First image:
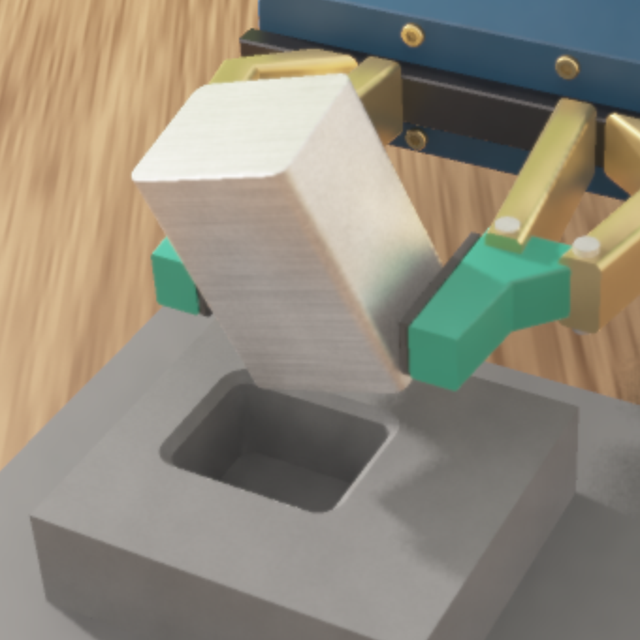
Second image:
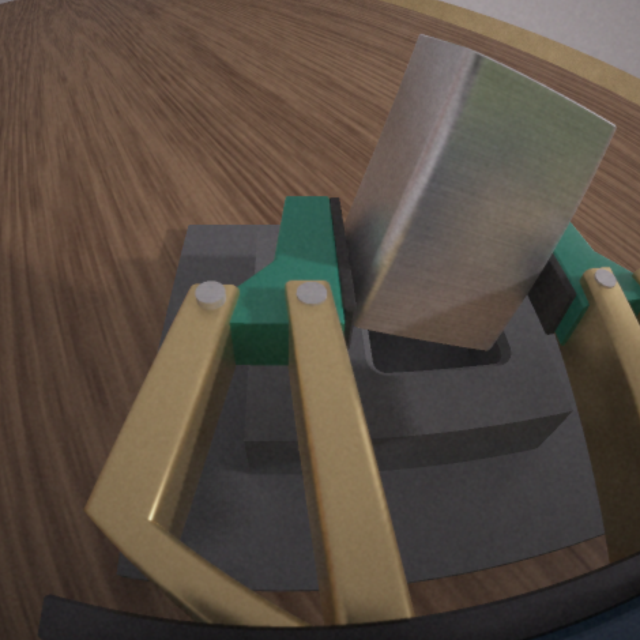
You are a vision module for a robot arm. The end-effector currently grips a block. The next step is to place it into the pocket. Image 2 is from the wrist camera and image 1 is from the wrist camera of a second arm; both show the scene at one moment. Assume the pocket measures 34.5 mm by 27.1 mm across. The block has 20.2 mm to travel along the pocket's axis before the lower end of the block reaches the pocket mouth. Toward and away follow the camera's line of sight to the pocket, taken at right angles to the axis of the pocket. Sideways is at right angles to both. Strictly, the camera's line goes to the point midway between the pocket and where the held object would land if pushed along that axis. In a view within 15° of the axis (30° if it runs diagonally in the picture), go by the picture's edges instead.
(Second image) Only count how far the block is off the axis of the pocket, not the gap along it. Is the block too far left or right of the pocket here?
left
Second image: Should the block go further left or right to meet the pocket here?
right
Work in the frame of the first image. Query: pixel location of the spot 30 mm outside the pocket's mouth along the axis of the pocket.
x=268, y=308
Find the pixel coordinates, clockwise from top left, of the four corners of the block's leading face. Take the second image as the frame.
x=329, y=249, x=454, y=280, x=494, y=352, x=345, y=326
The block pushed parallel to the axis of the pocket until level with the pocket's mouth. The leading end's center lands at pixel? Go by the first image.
x=361, y=424
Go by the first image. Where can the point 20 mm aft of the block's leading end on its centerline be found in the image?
x=311, y=258
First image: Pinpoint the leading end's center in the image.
x=356, y=340
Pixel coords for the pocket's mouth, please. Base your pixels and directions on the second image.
x=433, y=322
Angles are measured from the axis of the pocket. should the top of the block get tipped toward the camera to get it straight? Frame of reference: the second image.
yes
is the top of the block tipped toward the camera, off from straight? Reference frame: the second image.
no
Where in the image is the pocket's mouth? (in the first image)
x=279, y=437
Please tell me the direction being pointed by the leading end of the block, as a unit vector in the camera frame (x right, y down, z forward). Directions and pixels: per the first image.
[0.40, 0.74, 0.55]
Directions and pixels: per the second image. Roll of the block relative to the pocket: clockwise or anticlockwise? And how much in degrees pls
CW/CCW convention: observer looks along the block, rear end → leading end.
0°
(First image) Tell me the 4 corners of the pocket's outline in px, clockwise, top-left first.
x=237, y=372, x=394, y=419, x=326, y=509, x=163, y=455
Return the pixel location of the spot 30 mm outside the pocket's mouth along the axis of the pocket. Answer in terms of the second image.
x=462, y=234
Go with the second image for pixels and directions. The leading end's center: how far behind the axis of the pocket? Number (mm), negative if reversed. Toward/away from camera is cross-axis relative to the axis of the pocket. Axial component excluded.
-14
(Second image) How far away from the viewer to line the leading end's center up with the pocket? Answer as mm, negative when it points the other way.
+14
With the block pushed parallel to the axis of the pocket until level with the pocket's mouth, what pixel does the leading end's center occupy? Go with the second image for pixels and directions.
x=394, y=354
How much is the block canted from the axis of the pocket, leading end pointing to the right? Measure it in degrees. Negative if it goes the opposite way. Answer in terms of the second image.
-11
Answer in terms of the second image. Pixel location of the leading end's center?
x=410, y=300
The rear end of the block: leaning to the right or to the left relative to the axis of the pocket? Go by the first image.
left
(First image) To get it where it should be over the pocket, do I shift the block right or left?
left
